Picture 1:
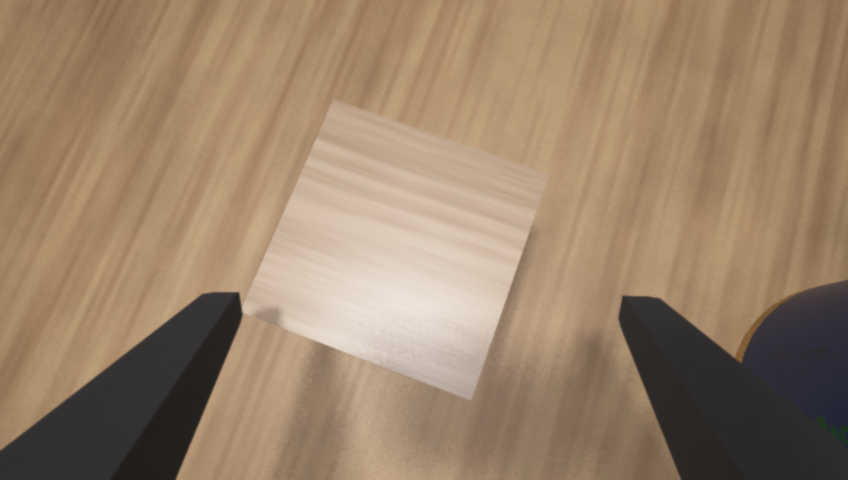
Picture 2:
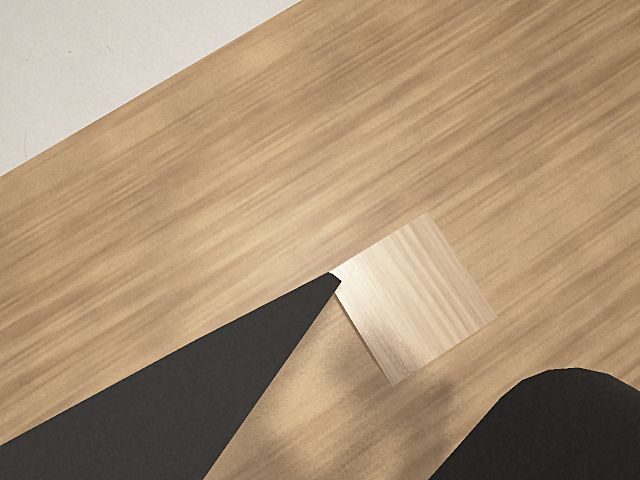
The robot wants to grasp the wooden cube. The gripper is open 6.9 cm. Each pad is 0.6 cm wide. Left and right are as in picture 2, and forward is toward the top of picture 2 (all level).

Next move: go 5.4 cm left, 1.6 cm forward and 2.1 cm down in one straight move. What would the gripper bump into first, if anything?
Nothing
